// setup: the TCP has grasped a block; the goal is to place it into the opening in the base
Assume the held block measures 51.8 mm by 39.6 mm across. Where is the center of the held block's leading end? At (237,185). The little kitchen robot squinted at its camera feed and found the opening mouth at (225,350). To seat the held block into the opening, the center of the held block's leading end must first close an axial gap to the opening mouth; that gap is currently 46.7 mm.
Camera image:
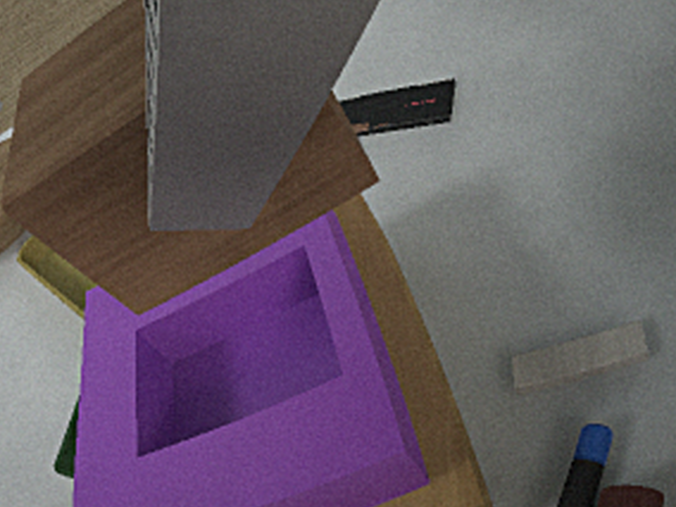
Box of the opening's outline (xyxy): [135, 245, 343, 458]
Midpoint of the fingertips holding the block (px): (184,141)
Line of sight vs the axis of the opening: 45°
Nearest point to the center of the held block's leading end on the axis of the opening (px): (118,243)
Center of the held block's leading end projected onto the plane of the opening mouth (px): (329,309)

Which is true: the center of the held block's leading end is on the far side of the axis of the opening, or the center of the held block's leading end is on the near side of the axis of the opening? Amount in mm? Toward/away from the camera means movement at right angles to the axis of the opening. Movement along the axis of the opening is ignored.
13.2 mm to the near side

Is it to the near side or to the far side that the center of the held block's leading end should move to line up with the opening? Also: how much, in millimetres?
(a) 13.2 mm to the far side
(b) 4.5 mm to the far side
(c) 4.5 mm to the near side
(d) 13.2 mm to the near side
a

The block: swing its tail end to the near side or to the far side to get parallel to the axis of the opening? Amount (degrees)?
3° to the far side

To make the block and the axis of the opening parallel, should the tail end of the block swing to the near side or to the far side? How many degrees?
3° to the far side

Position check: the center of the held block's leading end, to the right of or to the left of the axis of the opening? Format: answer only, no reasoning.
Right

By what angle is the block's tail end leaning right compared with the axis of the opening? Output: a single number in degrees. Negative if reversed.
-4
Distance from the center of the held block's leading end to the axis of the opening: 29.8 mm
